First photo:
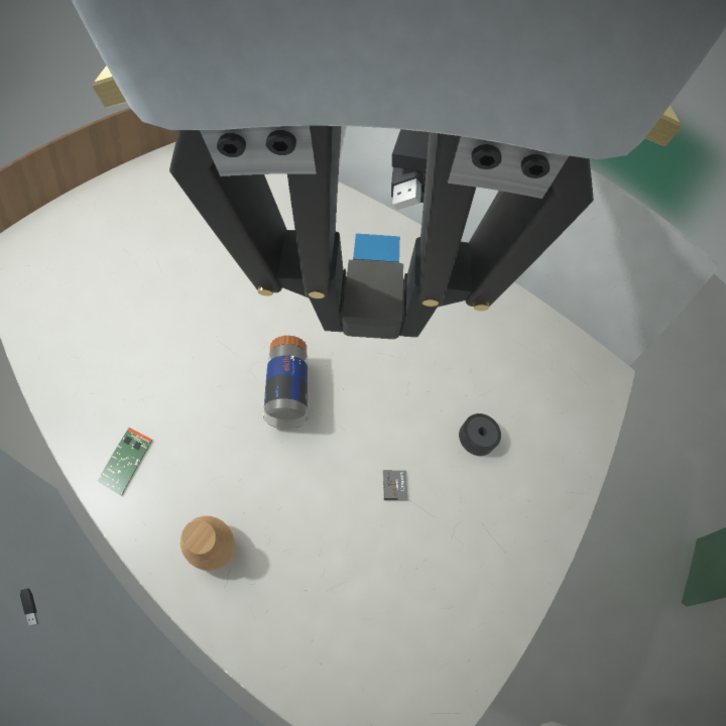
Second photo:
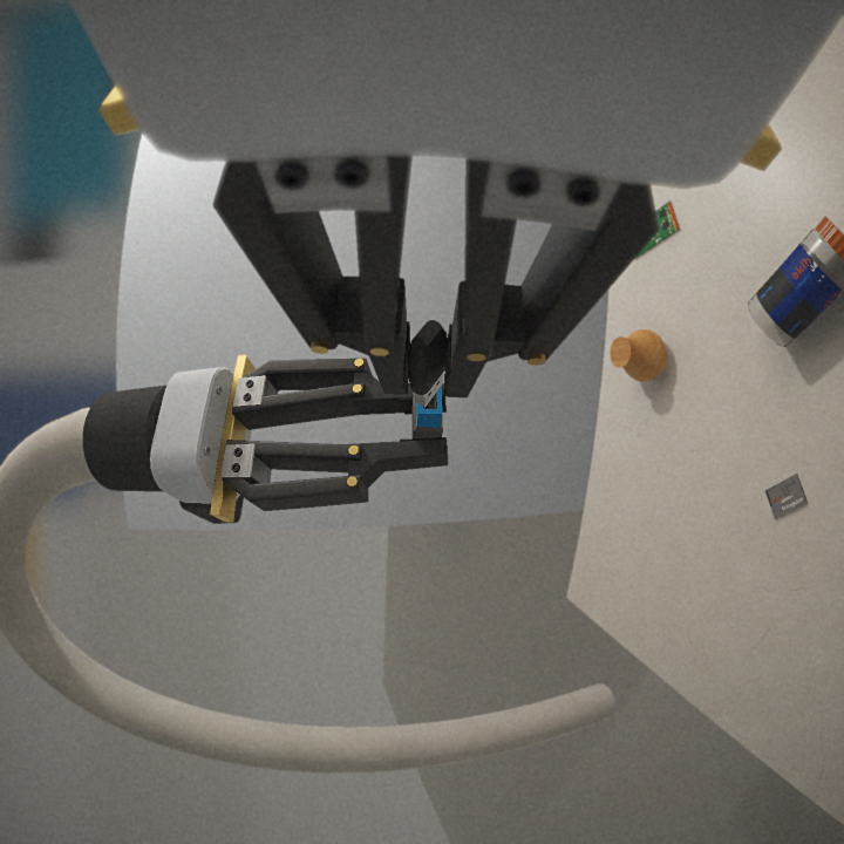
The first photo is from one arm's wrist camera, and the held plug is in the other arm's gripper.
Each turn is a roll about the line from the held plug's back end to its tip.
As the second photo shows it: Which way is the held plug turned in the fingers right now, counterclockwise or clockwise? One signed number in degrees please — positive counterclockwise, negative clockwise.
-31.7
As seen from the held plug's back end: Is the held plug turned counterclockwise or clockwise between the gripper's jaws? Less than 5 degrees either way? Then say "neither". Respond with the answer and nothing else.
Clockwise
